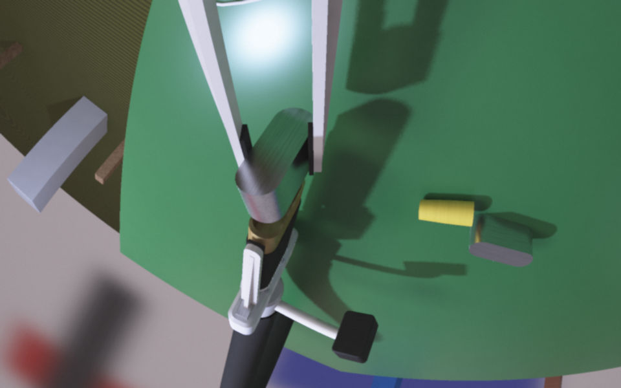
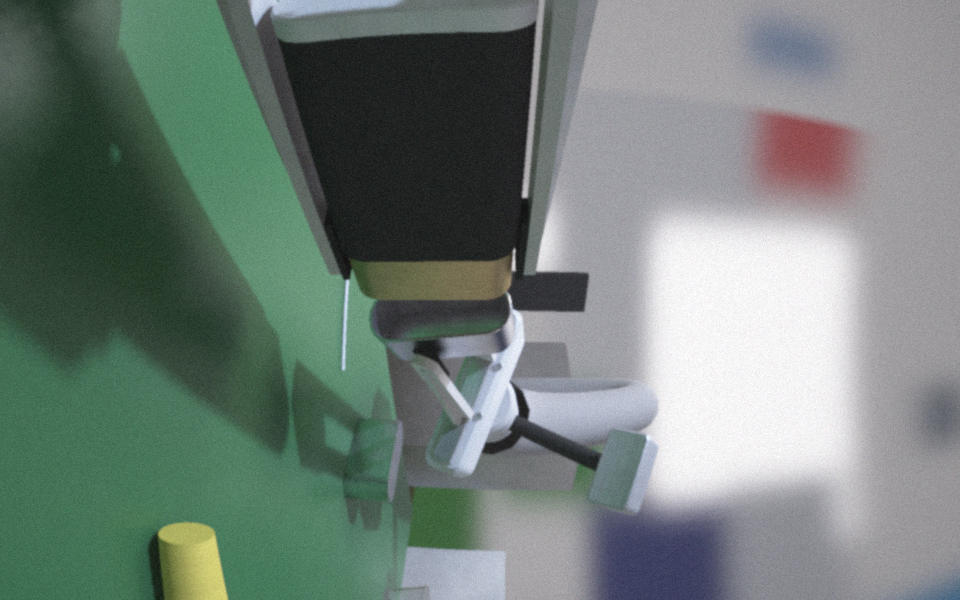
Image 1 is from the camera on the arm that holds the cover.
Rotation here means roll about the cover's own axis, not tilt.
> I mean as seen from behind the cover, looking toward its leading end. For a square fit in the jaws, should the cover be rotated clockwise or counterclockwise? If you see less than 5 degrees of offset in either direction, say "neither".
Counterclockwise
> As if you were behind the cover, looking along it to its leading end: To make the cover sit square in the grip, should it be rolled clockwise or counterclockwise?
Counterclockwise
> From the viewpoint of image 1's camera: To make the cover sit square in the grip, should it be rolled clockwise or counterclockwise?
Counterclockwise
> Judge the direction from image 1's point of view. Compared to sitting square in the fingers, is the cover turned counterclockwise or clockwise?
Clockwise
